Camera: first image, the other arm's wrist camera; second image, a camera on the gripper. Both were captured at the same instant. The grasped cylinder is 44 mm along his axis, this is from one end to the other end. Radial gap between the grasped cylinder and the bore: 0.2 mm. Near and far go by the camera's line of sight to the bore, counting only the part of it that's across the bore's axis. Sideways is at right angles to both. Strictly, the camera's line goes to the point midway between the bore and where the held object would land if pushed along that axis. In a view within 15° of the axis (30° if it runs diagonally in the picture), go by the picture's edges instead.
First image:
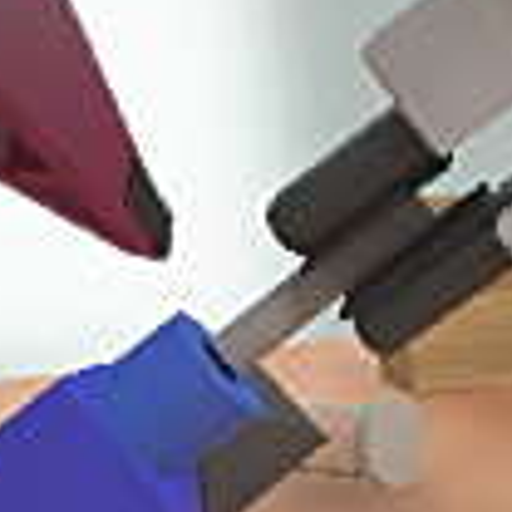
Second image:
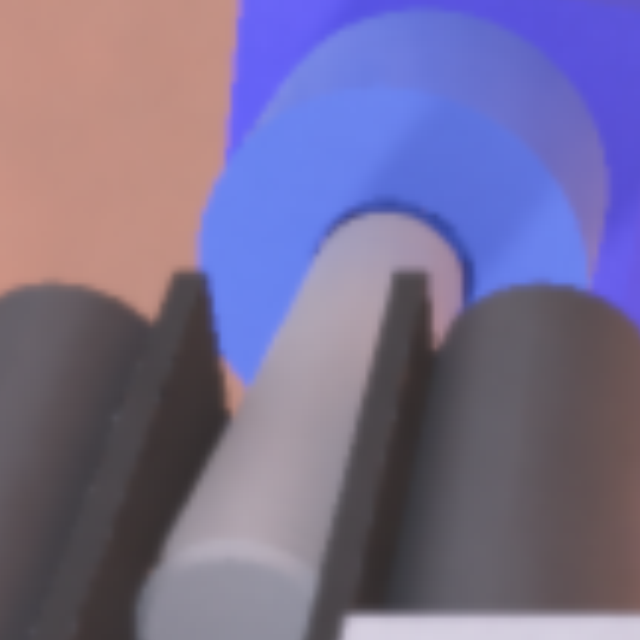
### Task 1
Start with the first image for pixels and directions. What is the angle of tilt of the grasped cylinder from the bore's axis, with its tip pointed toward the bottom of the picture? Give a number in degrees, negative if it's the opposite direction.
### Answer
0
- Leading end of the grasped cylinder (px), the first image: (225, 357)
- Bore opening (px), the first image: (219, 361)
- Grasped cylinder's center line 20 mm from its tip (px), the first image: (315, 286)
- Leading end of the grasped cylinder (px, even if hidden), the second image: (389, 282)
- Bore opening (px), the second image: (393, 279)
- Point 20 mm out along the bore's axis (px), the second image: (338, 409)
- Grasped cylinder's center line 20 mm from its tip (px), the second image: (334, 413)
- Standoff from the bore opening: 1 mm
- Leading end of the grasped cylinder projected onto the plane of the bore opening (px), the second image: (392, 275)
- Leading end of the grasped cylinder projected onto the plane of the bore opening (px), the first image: (219, 361)
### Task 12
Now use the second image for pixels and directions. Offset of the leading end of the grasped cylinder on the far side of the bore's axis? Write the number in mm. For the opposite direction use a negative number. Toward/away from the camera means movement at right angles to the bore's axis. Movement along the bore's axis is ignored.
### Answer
0
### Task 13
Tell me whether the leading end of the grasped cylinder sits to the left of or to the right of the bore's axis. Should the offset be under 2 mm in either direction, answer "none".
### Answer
none
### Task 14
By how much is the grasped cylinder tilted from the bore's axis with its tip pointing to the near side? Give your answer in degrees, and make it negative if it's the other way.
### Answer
0
